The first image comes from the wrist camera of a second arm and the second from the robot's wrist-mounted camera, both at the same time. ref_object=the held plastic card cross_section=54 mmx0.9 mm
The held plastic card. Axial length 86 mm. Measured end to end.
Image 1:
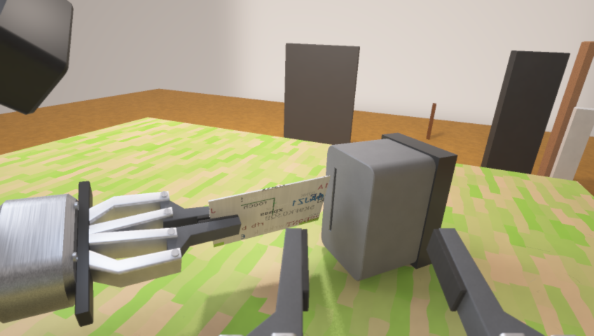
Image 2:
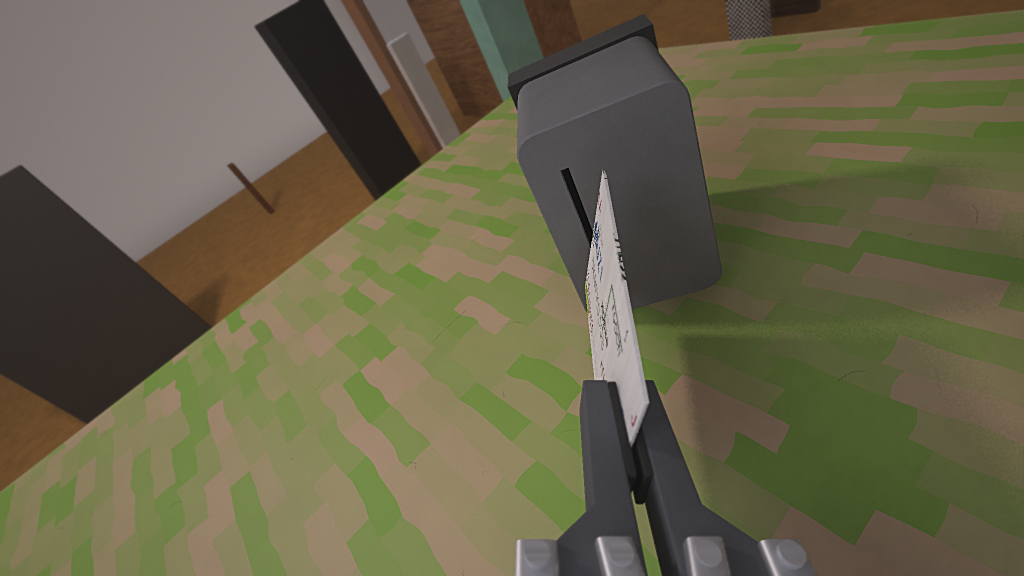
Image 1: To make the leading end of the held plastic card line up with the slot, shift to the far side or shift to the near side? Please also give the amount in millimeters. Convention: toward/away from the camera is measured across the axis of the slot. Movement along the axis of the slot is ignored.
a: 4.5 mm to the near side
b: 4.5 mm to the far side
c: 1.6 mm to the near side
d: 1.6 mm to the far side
b
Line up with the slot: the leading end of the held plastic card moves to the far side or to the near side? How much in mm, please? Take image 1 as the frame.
Far side, 4.5 mm
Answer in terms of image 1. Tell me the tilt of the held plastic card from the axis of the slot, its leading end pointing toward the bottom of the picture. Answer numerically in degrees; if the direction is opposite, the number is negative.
-2
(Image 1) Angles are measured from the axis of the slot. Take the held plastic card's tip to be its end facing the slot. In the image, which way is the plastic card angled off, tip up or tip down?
Tip up
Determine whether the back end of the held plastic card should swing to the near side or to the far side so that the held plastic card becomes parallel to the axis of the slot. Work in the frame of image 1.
Near side
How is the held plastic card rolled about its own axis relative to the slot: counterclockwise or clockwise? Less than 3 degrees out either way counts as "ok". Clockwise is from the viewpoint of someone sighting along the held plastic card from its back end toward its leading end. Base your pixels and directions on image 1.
Clockwise
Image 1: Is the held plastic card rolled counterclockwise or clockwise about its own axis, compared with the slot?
Clockwise
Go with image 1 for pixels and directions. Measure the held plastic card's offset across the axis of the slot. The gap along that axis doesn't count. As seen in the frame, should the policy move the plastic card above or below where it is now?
Below
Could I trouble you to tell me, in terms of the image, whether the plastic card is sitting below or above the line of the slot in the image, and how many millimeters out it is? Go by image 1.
Above, 2.7 mm
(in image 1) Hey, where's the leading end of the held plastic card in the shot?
(323, 199)
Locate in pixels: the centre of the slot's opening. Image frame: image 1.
(332, 201)
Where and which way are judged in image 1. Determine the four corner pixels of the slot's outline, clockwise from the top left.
(334, 167), (336, 169), (330, 231), (329, 230)
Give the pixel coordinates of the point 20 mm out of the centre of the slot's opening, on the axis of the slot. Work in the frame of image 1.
(310, 205)
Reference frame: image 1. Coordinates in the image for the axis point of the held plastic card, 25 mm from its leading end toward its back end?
(294, 206)
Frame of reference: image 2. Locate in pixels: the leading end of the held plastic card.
(593, 234)
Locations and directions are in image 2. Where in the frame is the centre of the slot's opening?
(588, 230)
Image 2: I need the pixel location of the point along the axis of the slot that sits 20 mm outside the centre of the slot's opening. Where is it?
(594, 262)
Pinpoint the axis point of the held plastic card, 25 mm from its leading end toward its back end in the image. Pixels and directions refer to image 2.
(600, 282)
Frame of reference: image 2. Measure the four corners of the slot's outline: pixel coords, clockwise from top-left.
(561, 171), (568, 168), (611, 280), (605, 282)
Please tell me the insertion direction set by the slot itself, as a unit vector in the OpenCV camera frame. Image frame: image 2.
[0.01, -0.65, 0.76]
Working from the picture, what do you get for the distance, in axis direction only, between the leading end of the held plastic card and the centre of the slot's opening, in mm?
9.8 mm
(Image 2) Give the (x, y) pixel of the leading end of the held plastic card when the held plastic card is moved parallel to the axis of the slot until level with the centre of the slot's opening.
(591, 219)
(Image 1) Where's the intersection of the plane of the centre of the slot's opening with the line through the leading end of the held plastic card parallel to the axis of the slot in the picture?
(334, 197)
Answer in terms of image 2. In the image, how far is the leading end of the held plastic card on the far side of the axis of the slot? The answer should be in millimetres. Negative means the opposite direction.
-4.9
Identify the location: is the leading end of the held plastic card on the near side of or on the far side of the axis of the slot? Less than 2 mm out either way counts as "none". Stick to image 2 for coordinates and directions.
Near side
